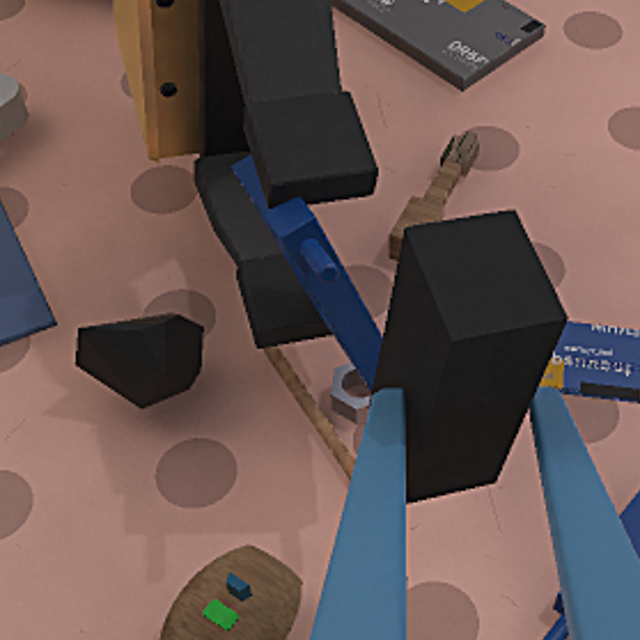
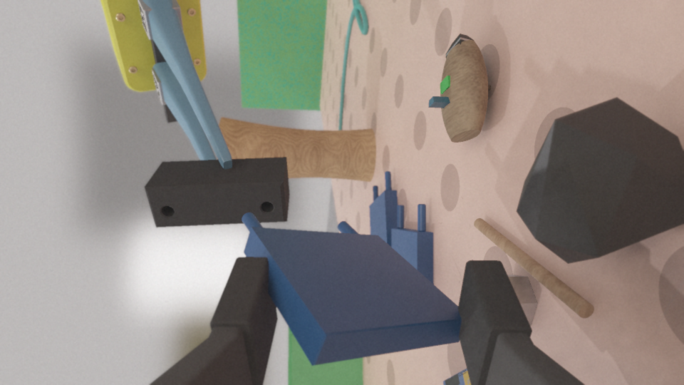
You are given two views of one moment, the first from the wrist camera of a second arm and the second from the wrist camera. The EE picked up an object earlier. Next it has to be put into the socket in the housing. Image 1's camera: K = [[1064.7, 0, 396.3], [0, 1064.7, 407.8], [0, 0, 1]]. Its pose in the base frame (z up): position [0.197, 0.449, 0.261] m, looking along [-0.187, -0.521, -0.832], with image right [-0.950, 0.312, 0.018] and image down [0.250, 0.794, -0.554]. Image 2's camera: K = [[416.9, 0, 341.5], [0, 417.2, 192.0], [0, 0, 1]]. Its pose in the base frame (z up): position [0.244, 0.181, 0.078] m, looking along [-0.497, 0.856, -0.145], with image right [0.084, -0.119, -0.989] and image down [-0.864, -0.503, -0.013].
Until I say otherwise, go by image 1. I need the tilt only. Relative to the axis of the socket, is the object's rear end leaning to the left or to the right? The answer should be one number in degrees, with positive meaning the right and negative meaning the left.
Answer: -9

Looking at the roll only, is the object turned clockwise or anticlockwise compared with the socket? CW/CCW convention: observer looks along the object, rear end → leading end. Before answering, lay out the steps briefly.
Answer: Across its leading end, its midline runs from (361, 349) to (377, 339)
Matched to the socket, that would run from (360, 346) to (378, 342)
So it's rolled about 24° clockwise
Answer: clockwise

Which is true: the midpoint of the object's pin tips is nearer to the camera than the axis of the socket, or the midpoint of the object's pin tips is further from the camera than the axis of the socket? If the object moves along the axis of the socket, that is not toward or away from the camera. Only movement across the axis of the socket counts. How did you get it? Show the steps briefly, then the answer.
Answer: Image 1: leading end at (369, 344), socket at (439, 311)
Image 2: leading end at (298, 221), socket at (217, 209)
Let g be the gap along the axis, d the offset away from image 1's camera, and s the offset to the right in image 1
s ≈ -15.7 mm
In image 1 it looks -0.8 mm out along the axis: 0.85 g - 0.53 d - 0.02 s = -0.8
In image 2 it looks 29.0 mm across the axis (right is positive): 1.0 d + 0.09 s = 29.0
Solving: g = 17.7 mm, d = 30.4 mm
Answer: further

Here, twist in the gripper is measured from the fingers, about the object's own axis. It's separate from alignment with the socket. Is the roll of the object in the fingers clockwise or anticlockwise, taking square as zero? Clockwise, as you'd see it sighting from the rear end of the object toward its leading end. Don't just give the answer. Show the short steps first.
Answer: Across its leading end, its midline runs from (361, 349) to (377, 339)
Square in the fingers, that would run from (360, 346) to (378, 342)
So it's rolled about 24° clockwise
Answer: clockwise

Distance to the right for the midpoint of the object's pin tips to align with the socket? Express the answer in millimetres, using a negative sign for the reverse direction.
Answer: +15.7

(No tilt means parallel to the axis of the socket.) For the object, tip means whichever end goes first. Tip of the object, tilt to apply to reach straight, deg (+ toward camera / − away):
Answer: -25°

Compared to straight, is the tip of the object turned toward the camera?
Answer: Yes

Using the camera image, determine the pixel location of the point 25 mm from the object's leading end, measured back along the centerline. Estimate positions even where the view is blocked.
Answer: (336, 297)

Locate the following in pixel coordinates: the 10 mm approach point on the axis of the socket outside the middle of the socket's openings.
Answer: (422, 270)

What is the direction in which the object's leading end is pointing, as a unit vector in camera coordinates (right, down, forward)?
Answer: [0.34, 0.50, -0.80]

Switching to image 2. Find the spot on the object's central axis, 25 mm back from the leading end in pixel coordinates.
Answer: (330, 257)

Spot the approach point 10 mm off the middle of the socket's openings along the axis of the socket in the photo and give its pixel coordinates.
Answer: (212, 223)

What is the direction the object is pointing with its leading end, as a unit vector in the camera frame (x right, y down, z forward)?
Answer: [-0.50, -0.42, 0.76]

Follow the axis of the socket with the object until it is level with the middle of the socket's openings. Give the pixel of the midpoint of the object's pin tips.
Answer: (299, 197)

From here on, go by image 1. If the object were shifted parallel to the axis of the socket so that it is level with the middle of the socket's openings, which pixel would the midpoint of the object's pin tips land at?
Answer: (394, 410)
